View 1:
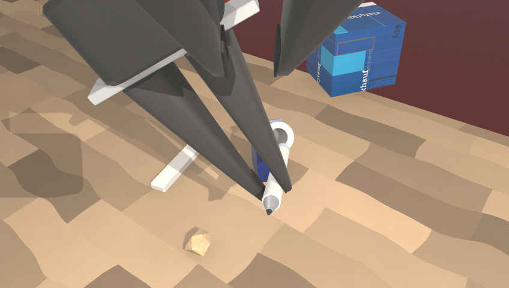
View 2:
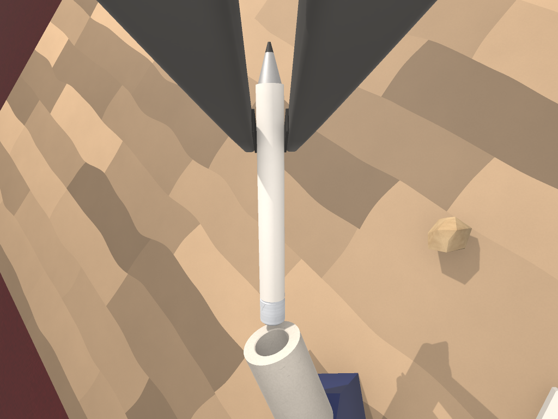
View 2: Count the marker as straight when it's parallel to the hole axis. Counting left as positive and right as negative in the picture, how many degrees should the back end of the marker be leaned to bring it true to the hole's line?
21°

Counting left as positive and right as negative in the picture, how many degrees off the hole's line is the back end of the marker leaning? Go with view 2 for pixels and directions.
-21°

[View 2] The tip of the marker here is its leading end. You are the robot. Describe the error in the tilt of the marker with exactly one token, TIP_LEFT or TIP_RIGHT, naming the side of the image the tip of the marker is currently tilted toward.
TIP_LEFT

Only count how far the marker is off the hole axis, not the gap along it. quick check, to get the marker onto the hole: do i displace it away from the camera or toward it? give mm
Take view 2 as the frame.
toward the camera, 9.2 mm

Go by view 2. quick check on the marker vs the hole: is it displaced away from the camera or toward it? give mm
away from the camera, 9.2 mm

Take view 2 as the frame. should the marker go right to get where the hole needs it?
no

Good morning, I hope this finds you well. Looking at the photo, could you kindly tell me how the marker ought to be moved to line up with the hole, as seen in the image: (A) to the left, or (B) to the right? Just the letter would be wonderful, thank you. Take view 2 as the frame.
A
